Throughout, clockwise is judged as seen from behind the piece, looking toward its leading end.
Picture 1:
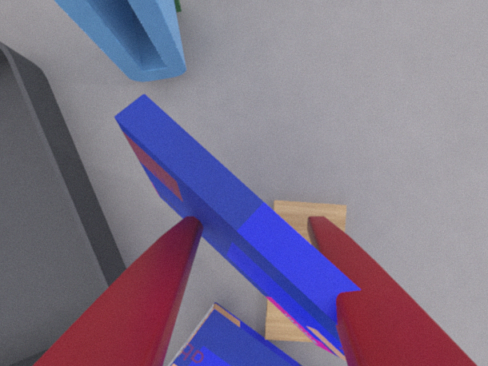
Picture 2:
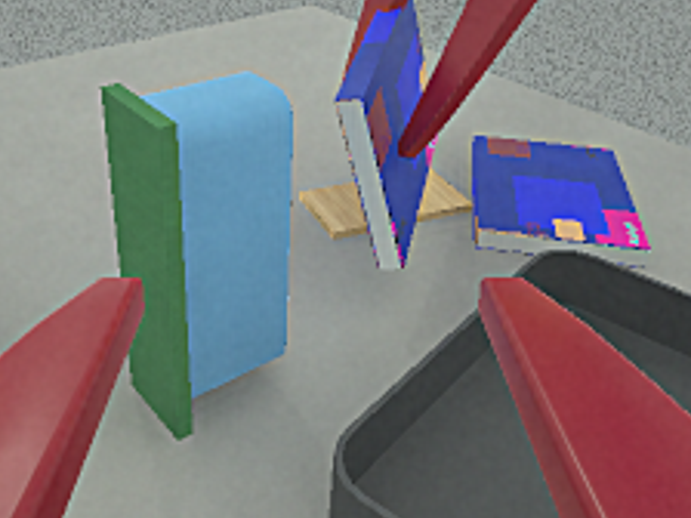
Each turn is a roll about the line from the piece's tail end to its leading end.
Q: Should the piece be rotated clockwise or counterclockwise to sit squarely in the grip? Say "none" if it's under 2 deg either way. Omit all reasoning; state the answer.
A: Counterclockwise
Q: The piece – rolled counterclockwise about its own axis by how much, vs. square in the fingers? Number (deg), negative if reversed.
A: -11
